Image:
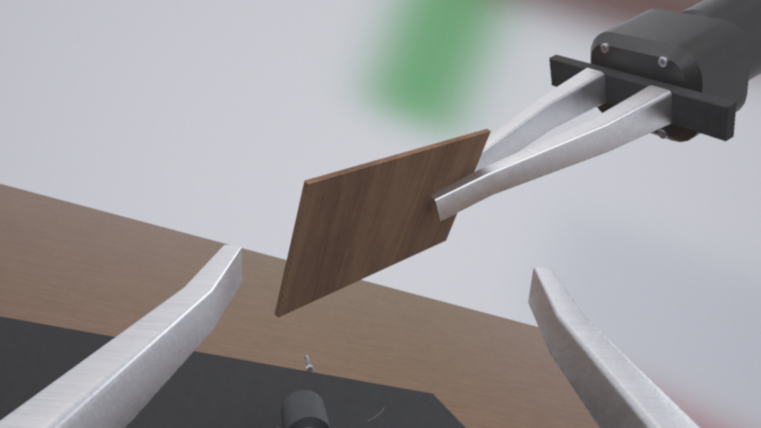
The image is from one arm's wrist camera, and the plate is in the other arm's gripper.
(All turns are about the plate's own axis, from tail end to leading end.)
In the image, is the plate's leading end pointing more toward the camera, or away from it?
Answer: toward
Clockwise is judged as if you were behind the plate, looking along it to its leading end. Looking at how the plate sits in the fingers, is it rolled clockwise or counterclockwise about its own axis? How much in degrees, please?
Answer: counterclockwise, 16°
